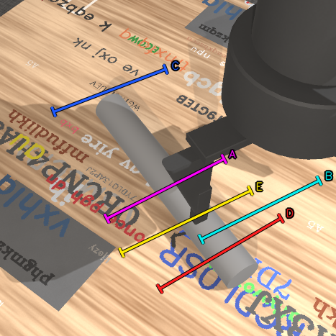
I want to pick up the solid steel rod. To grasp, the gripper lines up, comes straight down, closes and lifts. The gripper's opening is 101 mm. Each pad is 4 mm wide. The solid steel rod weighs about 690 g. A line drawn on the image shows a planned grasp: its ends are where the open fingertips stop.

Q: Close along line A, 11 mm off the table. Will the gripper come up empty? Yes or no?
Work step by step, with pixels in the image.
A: Open fingertips: (106, 218) and (224, 159)
Way in: clear.
The fingers overlap it by 14 mm from their tips.
Width at the pads: 25 mm
Once gripped, the pads press on it head-on.
Weight: about 690 g
Center of mass: (169, 182), 3 mm horizontally from the middle of where it's gripped
The pads can hold that.
Answer: No
